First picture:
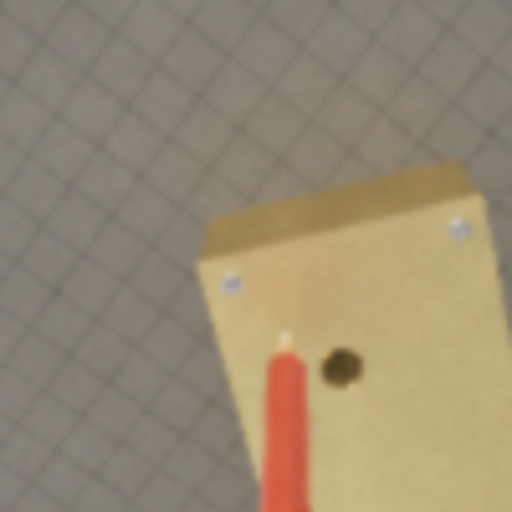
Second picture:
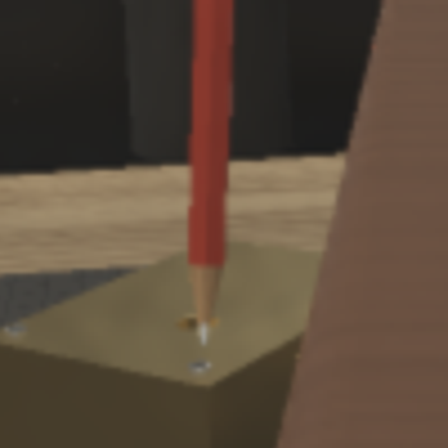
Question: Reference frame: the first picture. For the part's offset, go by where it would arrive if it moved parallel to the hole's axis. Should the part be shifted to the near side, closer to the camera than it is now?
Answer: No

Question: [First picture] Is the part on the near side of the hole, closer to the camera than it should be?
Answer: Yes

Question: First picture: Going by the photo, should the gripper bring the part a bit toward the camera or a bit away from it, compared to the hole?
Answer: A bit away from the camera, 8.0 mm.

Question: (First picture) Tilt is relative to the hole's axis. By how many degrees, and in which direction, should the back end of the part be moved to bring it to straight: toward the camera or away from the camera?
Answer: 7°, toward the camera

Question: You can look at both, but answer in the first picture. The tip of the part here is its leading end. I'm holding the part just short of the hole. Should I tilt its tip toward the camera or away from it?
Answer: Away from the camera.

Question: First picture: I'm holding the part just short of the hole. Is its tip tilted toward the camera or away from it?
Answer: Toward the camera.

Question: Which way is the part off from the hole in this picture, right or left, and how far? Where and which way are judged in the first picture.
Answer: Left, 10.6 mm

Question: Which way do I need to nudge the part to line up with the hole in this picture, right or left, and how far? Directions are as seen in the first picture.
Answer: Right, 10.6 mm
